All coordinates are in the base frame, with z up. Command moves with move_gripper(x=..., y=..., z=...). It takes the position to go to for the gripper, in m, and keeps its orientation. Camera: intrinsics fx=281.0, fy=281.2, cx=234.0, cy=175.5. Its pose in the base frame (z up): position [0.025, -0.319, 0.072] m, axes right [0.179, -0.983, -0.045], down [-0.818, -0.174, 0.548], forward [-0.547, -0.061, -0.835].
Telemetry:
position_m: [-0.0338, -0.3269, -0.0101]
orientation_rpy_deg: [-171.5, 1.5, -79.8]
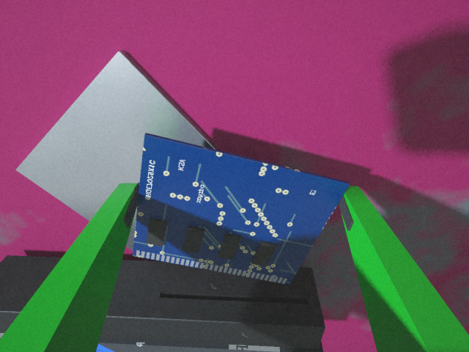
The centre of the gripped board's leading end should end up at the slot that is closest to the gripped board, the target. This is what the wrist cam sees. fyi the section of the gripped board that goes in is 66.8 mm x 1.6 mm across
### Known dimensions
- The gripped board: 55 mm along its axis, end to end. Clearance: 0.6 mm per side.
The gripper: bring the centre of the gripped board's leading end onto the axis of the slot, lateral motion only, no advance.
move_gripper(x=-0.0324, y=-0.3351, z=-0.0103)

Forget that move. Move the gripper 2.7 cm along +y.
move_gripper(x=-0.0338, y=-0.2999, z=-0.0101)

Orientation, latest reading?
[-171.5, 1.5, -79.8]
